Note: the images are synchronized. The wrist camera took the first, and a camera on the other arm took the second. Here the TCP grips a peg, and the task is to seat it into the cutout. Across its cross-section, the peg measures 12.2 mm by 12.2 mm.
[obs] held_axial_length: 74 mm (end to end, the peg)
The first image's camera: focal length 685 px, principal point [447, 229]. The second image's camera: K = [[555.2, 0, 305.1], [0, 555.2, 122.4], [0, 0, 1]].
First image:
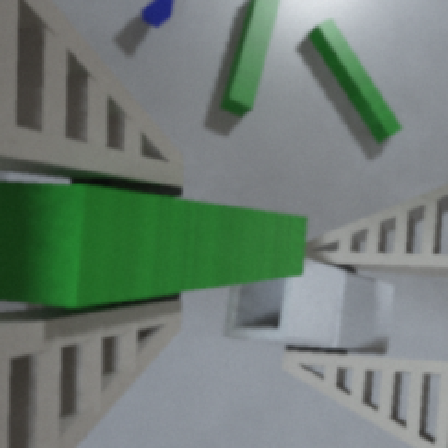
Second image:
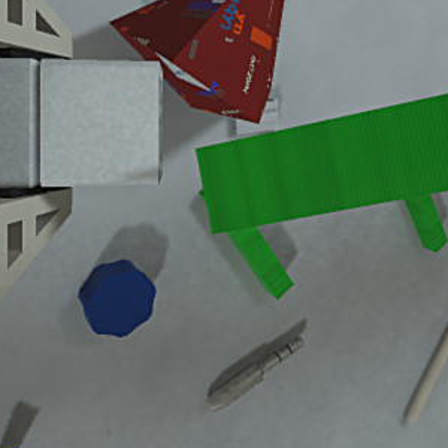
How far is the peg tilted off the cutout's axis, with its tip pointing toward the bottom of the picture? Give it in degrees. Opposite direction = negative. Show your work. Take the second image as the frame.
Tip at [219, 187]
30 mm back along its center line: [417, 146]
If it were straight, that would be at [405, 182]
The difference has a component of 37.5 px toward the top of the picture
At about 6.64 px/mm, that's 37.5 / 6.64 = 5.6 mm
Its rear end leans asin(5.6 / 30) = 11° that way, so its tip points toward the bottom of the picture
So: 11

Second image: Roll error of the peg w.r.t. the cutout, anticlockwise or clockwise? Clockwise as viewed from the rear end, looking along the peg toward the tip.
clockwise

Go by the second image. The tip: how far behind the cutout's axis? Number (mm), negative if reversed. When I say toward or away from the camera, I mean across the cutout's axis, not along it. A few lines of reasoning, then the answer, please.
The second image: tip at [219, 187], cutout at [160, 122]
The first image: tip at [277, 244], cutout at [258, 296]
Let g be the gap along the axis, d the offset away from the second image's camera, and s the offset downward in the second image
s ≈ 10.3 mm
In the second image it looks 8.5 mm out along the axis: 1.0 g + 0.04 d = 8.5
In the first image it looks -1.0 mm out along the axis: 0.71 g + 0.7 d + 0.07 s = -1.0
Solving: g = 9.0 mm, d = -11.5 mm
So: -11.5

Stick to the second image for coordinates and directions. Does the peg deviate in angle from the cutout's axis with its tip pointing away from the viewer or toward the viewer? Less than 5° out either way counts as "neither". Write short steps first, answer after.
If it were straight, the peg would be seen about 94° from end-on
It's seen about 69° from end-on
Its rear end leans 94 - 69 = 25° toward the viewer, so its tip points away from the viewer
So: away
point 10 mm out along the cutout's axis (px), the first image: [225, 289]
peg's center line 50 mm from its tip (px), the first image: [149, 243]
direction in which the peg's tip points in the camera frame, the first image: [0.10, 0.02, 0.99]
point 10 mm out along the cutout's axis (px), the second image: [220, 122]
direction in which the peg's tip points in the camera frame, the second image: [-0.96, 0.21, 0.19]
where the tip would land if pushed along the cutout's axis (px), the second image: [157, 188]
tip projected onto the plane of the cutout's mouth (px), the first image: [305, 252]

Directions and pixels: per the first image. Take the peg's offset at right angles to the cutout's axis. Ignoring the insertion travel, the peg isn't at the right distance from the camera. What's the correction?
Move it farther from the camera.

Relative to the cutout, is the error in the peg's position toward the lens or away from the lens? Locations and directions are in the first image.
Toward the lens

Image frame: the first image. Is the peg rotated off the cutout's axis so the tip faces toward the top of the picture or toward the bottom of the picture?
up

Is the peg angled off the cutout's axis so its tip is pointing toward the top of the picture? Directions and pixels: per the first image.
yes
